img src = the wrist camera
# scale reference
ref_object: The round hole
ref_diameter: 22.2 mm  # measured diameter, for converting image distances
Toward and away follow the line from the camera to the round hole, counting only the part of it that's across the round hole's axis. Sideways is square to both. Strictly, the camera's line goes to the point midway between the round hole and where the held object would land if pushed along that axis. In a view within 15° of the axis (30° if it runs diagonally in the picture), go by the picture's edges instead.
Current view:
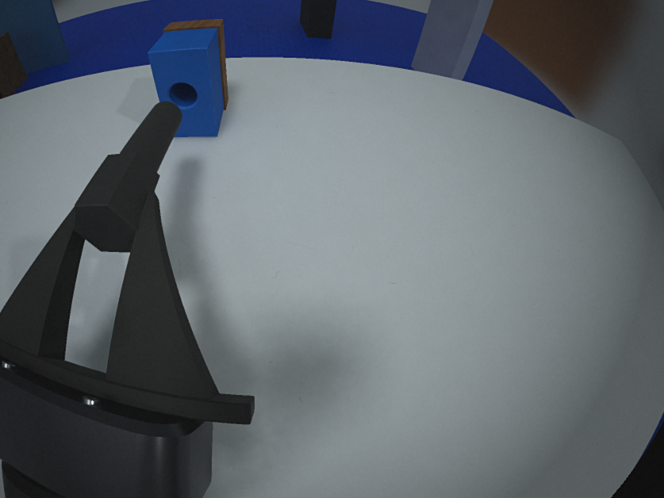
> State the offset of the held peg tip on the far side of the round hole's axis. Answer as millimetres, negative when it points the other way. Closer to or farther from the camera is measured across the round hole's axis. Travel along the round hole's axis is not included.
-10.5

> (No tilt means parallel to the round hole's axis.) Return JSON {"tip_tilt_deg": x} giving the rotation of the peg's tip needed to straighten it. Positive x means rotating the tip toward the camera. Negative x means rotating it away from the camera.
{"tip_tilt_deg": 12.2}

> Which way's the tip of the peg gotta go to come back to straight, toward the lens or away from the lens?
Toward

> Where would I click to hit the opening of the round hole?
(182, 96)

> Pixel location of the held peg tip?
(167, 115)

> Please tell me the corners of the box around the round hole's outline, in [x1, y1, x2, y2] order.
[168, 83, 196, 107]

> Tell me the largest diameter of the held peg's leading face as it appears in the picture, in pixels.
25

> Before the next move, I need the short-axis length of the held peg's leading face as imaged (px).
23

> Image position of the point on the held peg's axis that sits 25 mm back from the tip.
(155, 133)

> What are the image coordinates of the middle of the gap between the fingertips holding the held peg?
(120, 193)

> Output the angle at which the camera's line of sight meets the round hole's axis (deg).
36.0

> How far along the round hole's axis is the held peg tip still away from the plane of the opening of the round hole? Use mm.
39.3 mm

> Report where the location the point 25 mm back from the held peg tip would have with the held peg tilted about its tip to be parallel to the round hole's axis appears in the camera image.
(155, 141)

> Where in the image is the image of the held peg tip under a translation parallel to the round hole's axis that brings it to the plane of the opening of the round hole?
(182, 83)

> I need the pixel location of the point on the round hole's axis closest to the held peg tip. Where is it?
(168, 128)

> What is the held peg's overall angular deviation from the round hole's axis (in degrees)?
12.9
